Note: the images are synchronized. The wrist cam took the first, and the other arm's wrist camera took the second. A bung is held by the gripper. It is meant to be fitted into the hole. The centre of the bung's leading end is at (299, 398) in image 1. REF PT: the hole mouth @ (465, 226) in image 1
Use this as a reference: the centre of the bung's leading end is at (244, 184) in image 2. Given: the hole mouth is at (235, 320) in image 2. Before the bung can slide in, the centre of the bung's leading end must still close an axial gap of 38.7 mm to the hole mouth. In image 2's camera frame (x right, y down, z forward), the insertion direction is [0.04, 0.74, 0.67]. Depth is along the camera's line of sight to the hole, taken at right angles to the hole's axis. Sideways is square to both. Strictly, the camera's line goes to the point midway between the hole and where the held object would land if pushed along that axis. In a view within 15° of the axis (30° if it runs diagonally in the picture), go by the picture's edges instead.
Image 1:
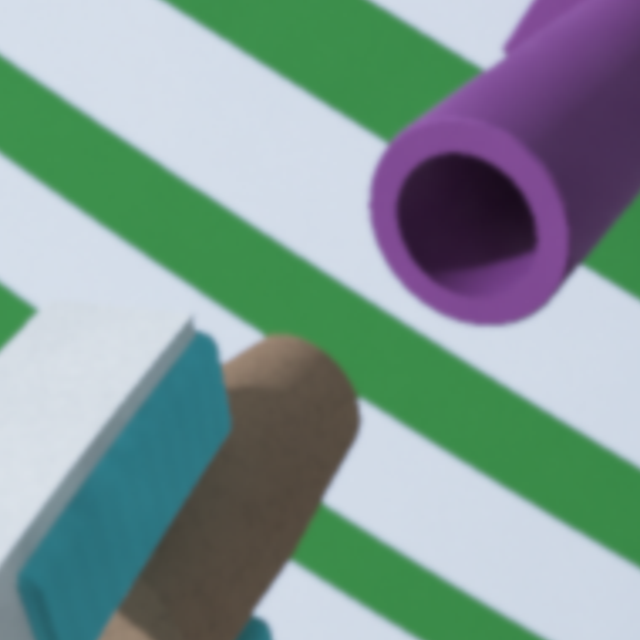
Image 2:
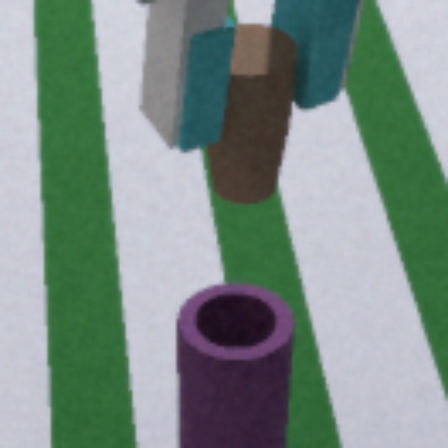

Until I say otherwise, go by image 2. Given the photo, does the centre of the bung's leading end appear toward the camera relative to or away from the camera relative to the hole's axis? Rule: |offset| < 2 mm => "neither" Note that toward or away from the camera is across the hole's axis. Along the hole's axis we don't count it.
neither
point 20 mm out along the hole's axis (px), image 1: (384, 306)
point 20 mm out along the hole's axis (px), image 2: (237, 252)
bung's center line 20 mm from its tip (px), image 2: (247, 103)
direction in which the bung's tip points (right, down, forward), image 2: [0.04, 0.74, 0.67]
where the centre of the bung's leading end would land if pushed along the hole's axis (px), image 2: (239, 321)
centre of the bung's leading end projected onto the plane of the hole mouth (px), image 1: (472, 224)
